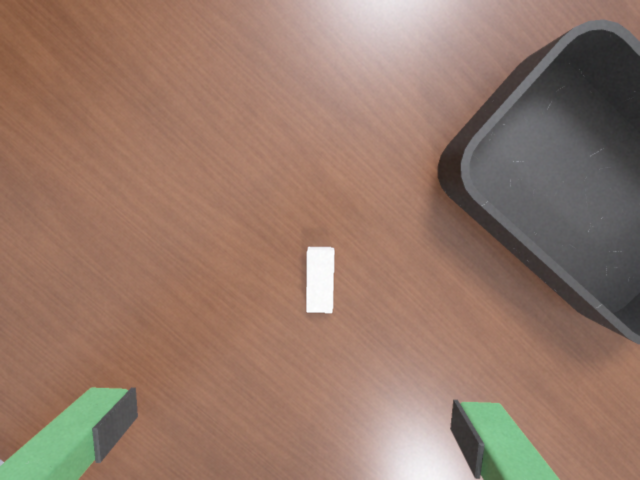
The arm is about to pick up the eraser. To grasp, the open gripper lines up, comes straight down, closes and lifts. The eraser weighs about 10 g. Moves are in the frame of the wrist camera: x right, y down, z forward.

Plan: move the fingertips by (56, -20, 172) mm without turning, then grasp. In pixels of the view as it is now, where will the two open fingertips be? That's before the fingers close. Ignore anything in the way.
(316, 278) and (437, 282)

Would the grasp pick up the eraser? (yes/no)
no

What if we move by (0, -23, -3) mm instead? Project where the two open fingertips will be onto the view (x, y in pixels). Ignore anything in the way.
(131, 332) and (455, 344)

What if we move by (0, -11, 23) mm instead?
(169, 346) and (427, 355)
